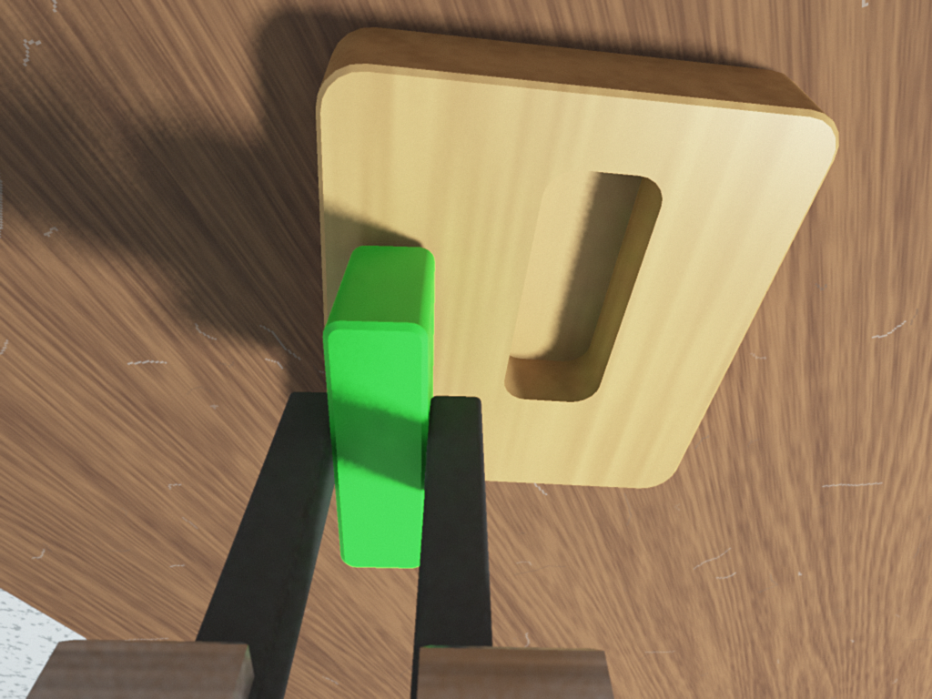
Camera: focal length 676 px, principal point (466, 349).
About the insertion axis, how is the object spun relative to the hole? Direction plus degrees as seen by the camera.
CCW 4°

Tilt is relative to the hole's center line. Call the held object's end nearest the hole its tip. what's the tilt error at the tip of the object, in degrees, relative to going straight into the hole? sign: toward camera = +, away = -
-12°

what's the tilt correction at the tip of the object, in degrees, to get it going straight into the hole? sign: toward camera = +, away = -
+12°

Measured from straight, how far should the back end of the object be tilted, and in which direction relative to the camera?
12°, away from the camera

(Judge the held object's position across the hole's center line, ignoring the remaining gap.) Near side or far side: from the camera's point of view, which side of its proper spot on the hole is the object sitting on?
Far side

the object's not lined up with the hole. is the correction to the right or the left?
to the right

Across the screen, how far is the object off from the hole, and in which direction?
37.0 mm to the left
